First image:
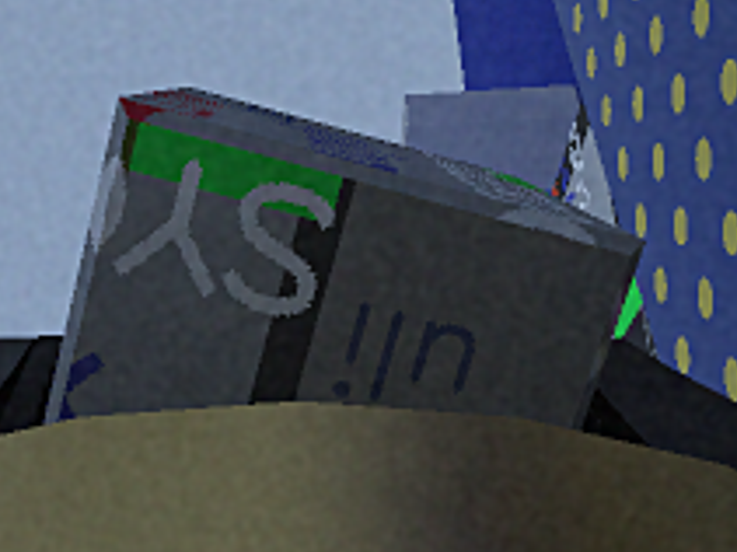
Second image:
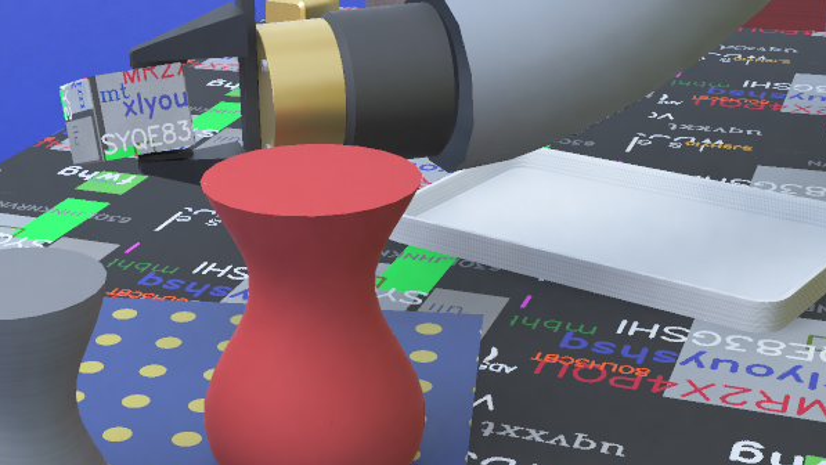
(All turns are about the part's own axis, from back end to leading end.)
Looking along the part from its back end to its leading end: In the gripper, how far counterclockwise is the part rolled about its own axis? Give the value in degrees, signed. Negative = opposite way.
-15
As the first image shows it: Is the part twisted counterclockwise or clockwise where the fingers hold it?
Clockwise
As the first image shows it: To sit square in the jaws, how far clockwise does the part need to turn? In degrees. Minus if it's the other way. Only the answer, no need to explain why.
-15
